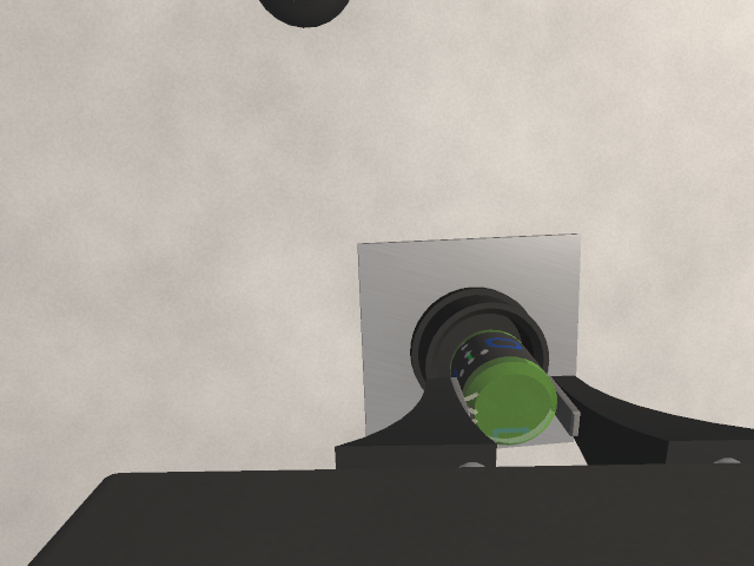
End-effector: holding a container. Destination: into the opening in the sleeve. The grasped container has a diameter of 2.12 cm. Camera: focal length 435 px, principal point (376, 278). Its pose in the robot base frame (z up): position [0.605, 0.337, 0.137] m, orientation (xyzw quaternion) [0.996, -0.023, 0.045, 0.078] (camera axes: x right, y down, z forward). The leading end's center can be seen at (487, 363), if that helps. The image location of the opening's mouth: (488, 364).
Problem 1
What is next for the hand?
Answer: Tilt the container's tail end 5.7 degrees right and 5.5 degrees up in the image, pivoting on its leading end. Move the container 3.3 mm down in the image. Then slide it straight in.
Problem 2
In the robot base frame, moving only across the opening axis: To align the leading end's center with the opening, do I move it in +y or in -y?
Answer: -y
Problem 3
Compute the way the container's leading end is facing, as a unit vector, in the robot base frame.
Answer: [0.10, 0.09, -0.99]
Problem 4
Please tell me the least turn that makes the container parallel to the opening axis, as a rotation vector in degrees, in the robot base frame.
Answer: [-5, 6, 0]
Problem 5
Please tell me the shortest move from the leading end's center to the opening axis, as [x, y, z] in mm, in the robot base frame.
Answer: [2.9, -3.4, 0.0]
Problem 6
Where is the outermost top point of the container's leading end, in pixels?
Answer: (489, 334)
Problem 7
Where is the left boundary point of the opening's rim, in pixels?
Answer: (438, 366)
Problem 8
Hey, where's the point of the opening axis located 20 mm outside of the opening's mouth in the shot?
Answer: (515, 392)
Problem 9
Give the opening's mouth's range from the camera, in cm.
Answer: 13.4 cm
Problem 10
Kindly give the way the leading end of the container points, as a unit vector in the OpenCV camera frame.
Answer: [0.01, -0.25, 0.97]
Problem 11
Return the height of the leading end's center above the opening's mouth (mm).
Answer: 7.5
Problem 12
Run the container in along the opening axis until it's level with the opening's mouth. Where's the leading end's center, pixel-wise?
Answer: (478, 354)
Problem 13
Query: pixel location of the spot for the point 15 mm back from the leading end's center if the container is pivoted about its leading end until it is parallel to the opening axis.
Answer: (508, 384)
